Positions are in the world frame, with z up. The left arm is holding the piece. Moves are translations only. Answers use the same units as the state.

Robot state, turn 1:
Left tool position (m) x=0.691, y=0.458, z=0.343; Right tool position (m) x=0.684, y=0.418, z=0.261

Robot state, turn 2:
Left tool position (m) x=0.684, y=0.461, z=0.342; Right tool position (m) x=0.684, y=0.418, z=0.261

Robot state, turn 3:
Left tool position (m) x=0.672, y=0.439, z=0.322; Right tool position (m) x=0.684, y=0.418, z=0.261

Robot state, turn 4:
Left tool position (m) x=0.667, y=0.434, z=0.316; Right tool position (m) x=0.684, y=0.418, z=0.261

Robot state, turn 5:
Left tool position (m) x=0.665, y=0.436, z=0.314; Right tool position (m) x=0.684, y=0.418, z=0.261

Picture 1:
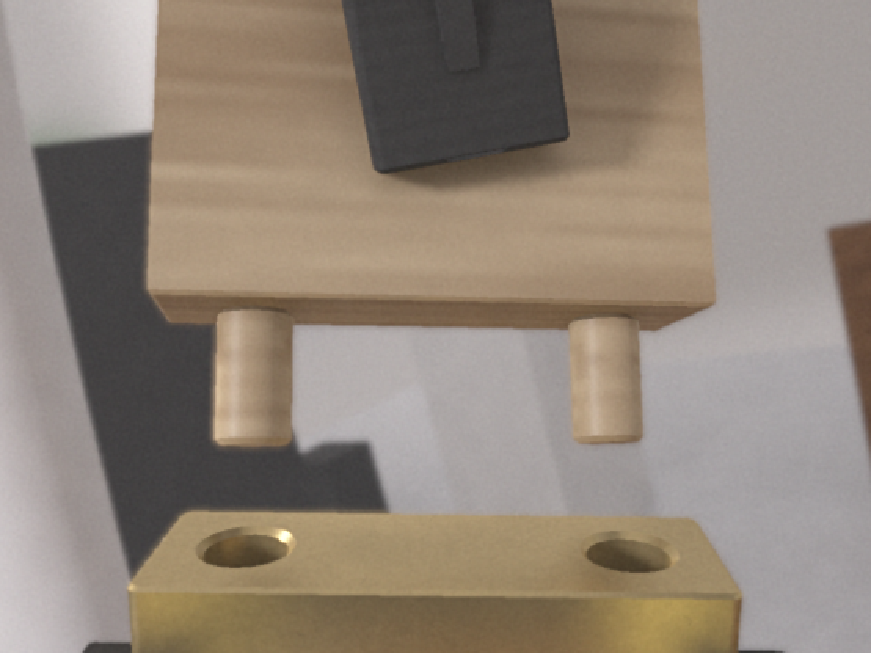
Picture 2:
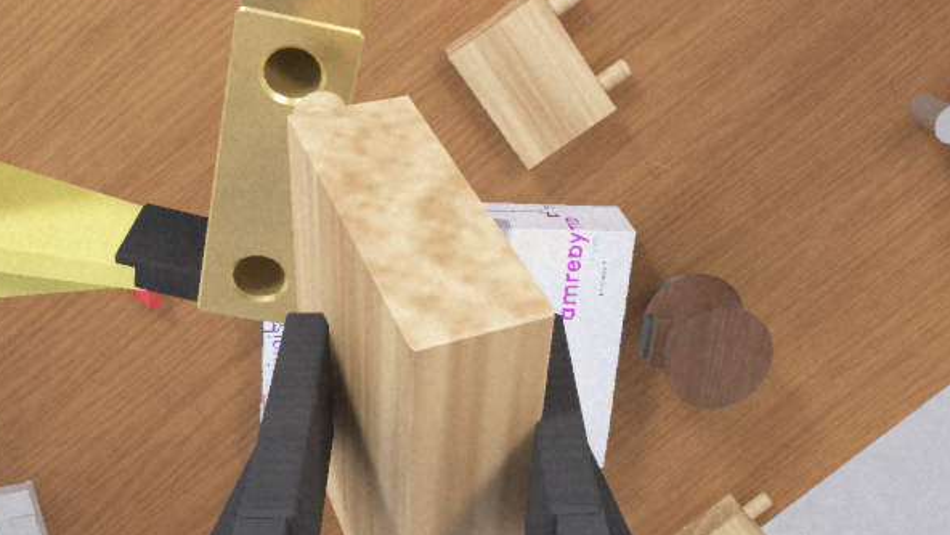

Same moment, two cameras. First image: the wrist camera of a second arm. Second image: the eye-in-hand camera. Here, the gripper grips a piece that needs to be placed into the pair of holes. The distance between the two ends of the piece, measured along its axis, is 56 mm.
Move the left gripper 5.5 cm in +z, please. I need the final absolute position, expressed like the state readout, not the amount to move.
x=0.665, y=0.436, z=0.369

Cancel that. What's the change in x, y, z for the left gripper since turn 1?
x=-0.026, y=-0.022, z=-0.029
